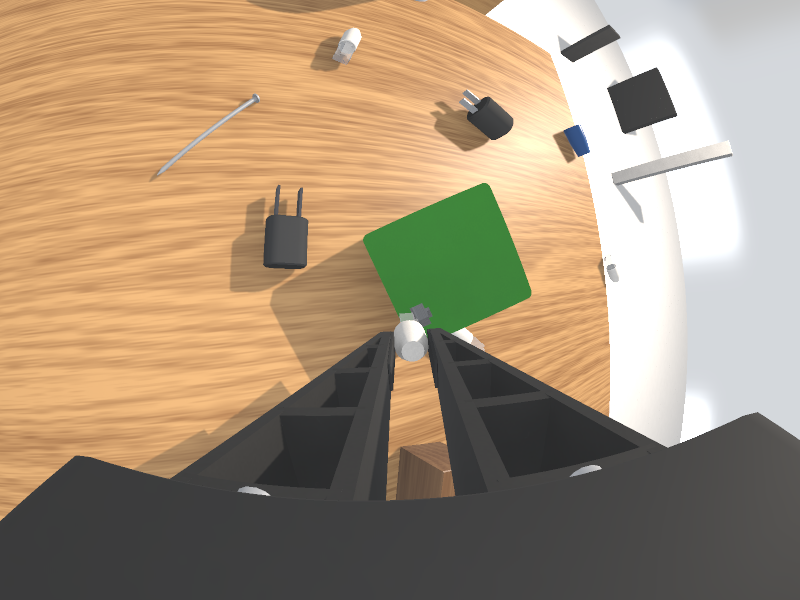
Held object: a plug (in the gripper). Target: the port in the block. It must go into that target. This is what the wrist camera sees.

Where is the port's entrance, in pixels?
(420, 316)
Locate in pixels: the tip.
(406, 324)
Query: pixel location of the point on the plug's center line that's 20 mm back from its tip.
(409, 337)
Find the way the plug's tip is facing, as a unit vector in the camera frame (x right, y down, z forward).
[-0.05, -0.23, 0.97]
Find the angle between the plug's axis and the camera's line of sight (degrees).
18.1
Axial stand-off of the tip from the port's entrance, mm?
Unclear when looking along the axis: about 0 to 14 mm. A side view would settle it.
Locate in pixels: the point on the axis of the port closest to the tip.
(421, 321)
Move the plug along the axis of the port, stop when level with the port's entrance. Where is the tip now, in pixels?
(406, 319)
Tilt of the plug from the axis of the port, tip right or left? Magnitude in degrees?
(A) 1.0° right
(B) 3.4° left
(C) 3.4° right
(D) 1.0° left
B
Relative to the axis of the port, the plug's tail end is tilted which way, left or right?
Right
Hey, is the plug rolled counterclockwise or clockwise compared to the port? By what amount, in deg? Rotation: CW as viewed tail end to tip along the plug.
20.6° clockwise
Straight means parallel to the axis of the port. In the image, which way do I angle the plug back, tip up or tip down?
Tip down
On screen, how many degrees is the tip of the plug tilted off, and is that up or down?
1.6°, up
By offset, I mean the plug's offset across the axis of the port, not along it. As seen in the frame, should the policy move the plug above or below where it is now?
Above
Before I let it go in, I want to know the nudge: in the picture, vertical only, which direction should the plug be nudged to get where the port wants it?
Up
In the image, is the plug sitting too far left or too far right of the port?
Left
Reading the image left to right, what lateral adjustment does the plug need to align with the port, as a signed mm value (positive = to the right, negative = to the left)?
+7.3 mm
